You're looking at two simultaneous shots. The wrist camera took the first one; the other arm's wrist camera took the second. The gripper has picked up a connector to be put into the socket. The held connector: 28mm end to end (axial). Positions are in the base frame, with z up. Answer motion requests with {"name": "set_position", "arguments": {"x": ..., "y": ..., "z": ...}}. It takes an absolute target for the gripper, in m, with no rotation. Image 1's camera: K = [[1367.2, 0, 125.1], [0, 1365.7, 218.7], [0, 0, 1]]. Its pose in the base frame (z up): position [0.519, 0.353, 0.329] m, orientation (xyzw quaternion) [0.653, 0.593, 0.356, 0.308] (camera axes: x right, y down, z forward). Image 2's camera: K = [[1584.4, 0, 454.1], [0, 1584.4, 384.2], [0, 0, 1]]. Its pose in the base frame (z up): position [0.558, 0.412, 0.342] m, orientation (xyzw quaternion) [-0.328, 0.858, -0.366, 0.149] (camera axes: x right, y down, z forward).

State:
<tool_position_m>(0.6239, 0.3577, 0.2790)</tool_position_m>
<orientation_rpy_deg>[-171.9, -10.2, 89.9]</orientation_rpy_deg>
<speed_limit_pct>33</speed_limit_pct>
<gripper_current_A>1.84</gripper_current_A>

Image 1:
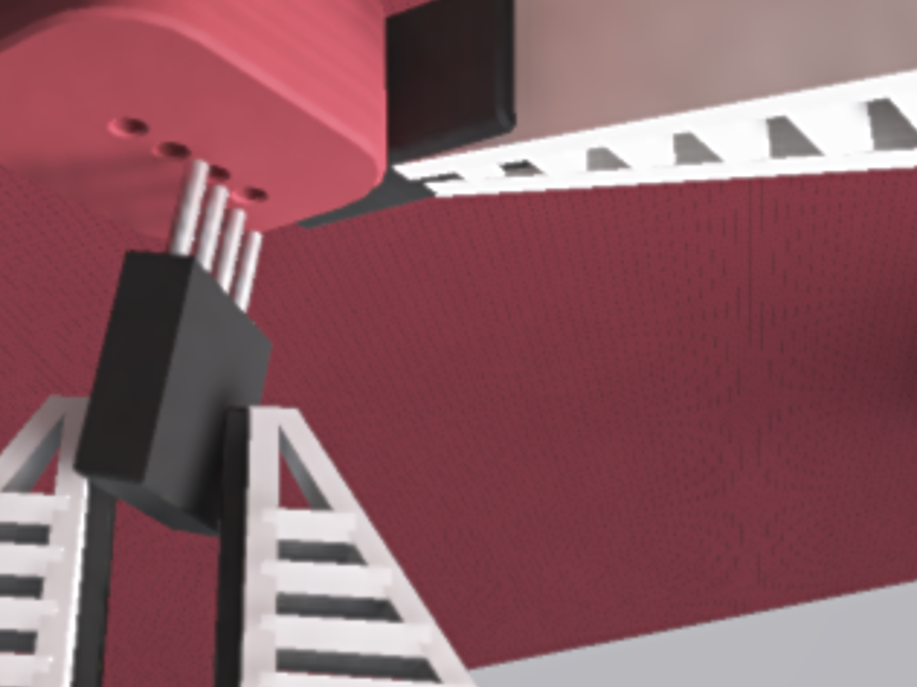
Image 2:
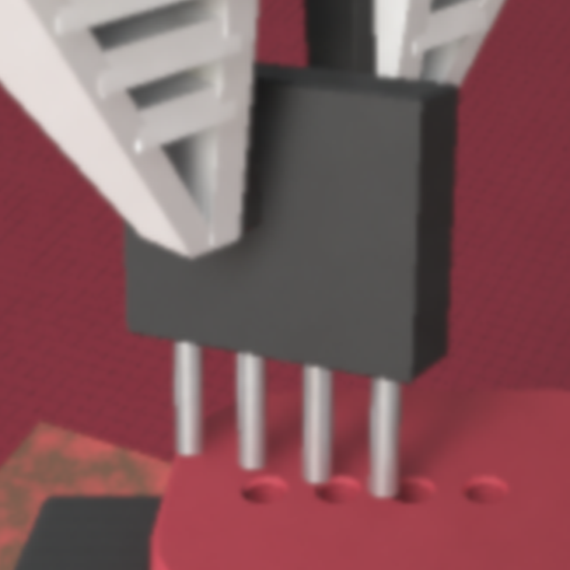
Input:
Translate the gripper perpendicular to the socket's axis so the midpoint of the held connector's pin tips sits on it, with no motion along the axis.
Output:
{"name": "set_position", "arguments": {"x": 0.6181, "y": 0.3546, "z": 0.2793}}
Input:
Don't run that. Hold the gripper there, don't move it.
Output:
{"name": "set_position", "arguments": {"x": 0.6239, "y": 0.3577, "z": 0.2790}}
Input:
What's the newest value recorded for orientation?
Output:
[-171.9, -10.2, 89.9]
